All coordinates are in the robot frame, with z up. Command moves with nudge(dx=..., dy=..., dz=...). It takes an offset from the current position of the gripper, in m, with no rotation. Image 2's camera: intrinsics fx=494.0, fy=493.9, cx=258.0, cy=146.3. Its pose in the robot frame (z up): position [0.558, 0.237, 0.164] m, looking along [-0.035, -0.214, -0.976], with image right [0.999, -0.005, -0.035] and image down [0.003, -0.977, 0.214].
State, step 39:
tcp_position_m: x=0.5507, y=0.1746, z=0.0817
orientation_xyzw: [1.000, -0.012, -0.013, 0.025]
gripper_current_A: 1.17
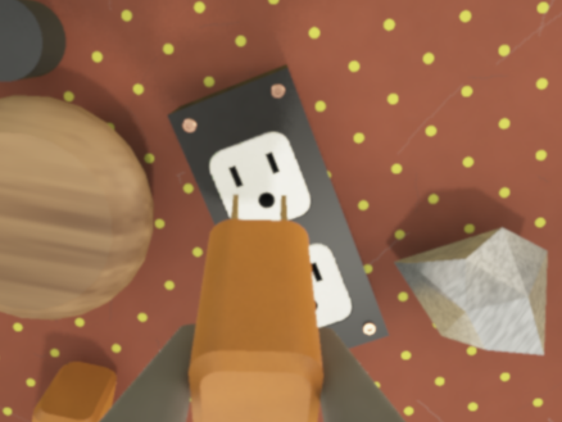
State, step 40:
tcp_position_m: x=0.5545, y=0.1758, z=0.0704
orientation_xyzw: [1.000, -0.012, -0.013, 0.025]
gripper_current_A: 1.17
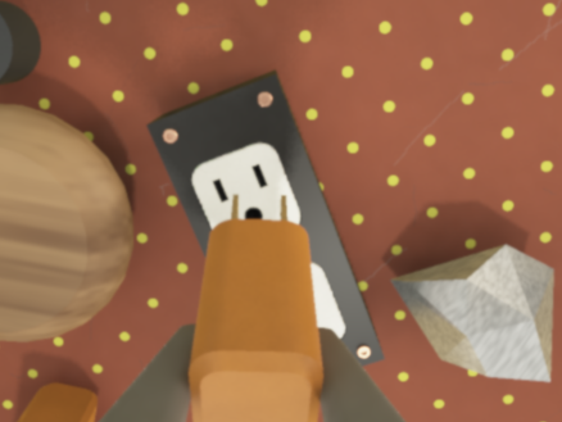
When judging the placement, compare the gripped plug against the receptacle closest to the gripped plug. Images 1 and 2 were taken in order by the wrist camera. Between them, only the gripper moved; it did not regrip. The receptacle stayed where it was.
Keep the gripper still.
nudge(dx=0.0000, dy=0.0000, dz=0.0000)

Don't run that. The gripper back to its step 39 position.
nudge(dx=-0.0038, dy=-0.0012, dz=0.0113)
